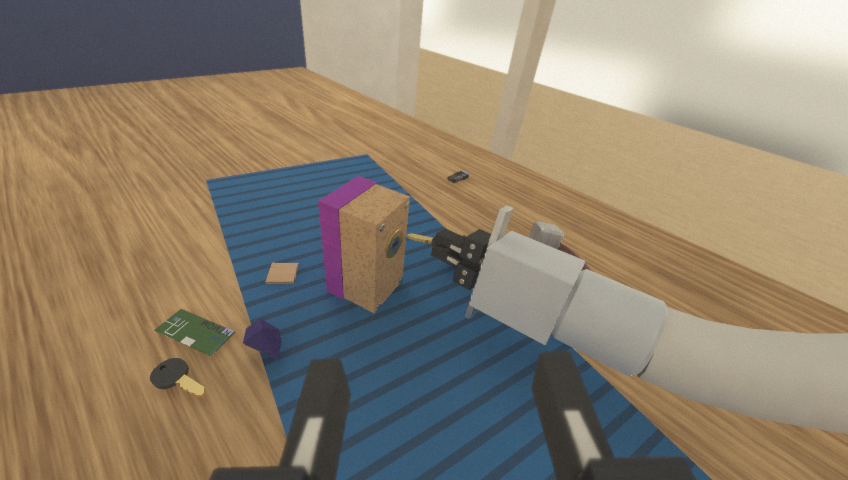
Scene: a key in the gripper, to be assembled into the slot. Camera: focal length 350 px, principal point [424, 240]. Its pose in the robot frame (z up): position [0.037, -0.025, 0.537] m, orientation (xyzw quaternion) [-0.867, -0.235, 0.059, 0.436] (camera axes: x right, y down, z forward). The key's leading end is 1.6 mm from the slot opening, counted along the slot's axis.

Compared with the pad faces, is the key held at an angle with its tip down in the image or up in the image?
Down

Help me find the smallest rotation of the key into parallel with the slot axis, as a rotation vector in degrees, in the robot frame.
[0, 4, -10]

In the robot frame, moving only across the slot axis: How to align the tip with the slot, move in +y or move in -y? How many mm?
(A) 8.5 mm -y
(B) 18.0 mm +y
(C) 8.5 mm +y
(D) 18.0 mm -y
D

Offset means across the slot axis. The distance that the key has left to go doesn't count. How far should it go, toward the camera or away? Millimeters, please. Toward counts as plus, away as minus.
+14.8 mm

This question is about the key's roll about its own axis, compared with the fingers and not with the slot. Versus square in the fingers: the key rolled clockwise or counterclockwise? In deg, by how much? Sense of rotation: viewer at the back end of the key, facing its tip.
Unclear from this view: somewhere between 27.0° clockwise and 26.0° counterclockwise. A closer look or another angle would help.

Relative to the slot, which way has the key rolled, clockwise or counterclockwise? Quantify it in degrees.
Hard to tell from this view: somewhere between 53.0° clockwise and 0.0°. I'd look again from closer, or from another side.

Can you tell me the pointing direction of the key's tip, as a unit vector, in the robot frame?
[-0.98, -0.18, -0.07]

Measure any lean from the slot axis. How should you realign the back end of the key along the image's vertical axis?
Tilt it down

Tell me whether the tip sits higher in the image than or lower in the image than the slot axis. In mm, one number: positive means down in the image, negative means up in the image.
-10.4

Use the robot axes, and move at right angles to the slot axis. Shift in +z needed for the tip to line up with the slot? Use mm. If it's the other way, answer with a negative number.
2.0

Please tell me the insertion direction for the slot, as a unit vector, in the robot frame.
[-1.00, 0.00, 0.00]

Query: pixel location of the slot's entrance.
[395, 244]

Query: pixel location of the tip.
[407, 235]

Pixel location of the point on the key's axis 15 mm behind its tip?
[424, 239]

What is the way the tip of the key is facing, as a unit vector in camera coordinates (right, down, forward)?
[-0.96, -0.20, 0.21]

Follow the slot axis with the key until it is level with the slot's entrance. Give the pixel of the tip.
[405, 235]

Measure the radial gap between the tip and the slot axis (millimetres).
18.1
